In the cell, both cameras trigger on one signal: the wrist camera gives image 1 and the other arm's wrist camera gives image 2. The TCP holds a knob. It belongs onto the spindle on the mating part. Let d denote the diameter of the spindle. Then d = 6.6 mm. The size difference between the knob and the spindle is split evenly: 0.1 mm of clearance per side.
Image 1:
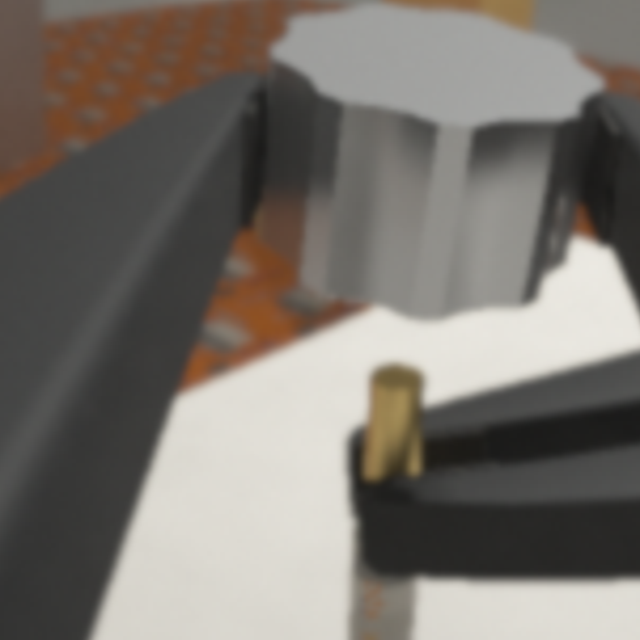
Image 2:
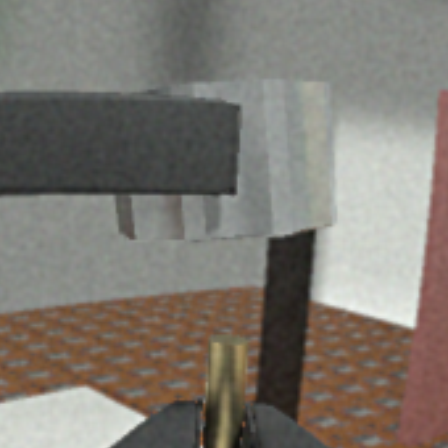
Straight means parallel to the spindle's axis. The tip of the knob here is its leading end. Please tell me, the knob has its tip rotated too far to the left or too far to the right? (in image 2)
Too far to the right.
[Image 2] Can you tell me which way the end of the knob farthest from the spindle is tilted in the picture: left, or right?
Left
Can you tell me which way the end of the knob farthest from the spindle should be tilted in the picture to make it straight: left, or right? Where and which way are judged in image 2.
Right
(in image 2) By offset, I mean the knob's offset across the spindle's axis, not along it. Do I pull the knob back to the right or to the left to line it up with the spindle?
right
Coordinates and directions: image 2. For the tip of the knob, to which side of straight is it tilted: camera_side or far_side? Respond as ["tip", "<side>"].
["tip", "far_side"]
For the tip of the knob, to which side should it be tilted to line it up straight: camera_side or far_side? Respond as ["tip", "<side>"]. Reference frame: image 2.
["tip", "camera_side"]
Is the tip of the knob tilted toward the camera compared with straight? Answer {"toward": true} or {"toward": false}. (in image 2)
{"toward": false}
